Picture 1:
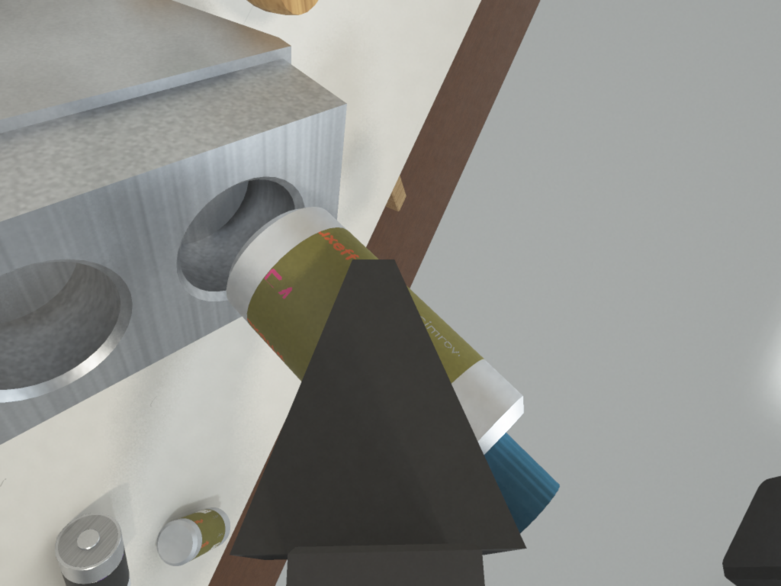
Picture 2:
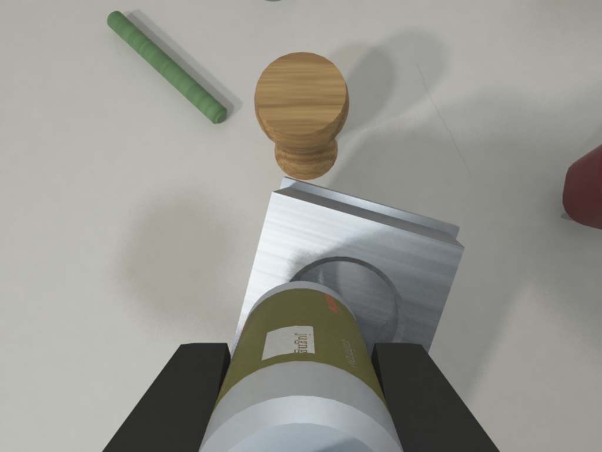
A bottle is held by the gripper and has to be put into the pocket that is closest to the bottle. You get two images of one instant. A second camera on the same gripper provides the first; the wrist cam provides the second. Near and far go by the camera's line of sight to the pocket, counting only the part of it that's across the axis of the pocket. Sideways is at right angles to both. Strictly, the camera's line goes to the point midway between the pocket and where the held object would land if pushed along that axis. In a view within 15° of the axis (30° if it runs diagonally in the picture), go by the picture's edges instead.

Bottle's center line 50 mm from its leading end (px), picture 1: [458, 439]
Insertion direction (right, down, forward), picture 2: [0.16, -0.14, 0.98]
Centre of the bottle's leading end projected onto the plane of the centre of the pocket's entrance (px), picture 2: [309, 314]
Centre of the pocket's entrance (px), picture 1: [245, 242]
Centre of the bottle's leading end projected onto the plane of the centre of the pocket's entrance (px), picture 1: [237, 216]
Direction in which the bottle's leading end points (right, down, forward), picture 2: [0.00, -0.13, 0.99]
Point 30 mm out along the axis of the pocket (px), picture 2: [329, 371]
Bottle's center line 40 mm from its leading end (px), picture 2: [300, 437]
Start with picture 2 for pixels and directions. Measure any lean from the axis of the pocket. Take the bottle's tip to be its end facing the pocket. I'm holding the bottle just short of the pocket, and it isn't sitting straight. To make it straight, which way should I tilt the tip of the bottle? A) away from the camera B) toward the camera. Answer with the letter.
B
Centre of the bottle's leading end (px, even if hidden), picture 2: [300, 333]
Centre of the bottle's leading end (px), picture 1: [275, 253]
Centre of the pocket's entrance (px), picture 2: [340, 318]
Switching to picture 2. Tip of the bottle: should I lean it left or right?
Right.
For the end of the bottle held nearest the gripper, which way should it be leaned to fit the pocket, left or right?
left
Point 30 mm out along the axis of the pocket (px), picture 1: [332, 327]
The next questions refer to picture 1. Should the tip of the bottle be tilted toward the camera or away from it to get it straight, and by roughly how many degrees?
Away from the camera, 9°
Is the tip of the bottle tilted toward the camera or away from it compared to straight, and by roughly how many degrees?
Toward the camera, 9°
